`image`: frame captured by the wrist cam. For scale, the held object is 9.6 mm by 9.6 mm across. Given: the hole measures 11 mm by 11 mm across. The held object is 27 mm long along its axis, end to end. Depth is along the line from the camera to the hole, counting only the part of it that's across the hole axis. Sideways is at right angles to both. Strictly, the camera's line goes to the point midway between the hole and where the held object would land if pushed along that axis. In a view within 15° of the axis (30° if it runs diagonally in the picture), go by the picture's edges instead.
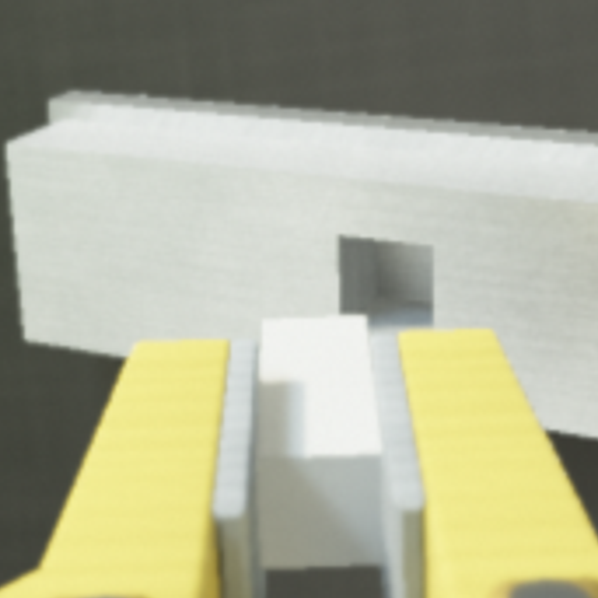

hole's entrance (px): (385, 288)
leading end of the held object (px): (315, 364)
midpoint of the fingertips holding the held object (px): (318, 436)
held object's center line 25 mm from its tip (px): (320, 497)
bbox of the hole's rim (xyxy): [337, 234, 434, 343]
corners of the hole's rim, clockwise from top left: (337, 234), (433, 245), (434, 343), (340, 329)
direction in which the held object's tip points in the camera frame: [-0.02, -0.27, 0.96]
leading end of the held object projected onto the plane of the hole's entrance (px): (384, 301)

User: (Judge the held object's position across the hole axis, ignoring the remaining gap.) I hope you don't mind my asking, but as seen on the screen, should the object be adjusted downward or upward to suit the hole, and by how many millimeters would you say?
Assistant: Upward, 1.0 mm

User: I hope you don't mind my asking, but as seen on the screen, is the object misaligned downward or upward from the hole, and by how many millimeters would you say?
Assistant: Downward, 1.0 mm

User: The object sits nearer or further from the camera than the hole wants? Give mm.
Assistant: Further, 1.1 mm.

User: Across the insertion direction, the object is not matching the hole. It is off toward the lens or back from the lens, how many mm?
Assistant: Back from the lens, 1.1 mm.

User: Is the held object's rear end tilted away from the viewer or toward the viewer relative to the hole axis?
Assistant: toward

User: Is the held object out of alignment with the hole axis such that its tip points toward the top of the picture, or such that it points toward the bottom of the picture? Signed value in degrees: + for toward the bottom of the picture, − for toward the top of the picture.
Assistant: -18

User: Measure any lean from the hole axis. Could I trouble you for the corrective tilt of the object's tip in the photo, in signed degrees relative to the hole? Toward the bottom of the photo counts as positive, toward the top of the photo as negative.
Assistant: +18°
